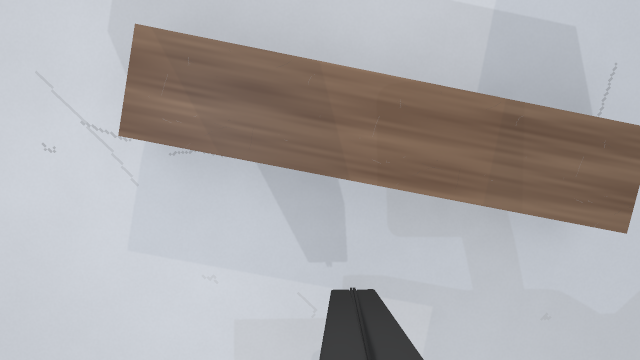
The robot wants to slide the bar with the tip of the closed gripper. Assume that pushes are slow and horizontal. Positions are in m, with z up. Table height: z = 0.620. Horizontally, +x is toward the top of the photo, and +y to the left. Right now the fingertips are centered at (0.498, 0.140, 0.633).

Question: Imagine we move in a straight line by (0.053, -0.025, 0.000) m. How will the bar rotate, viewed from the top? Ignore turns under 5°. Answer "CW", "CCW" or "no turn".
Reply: CCW
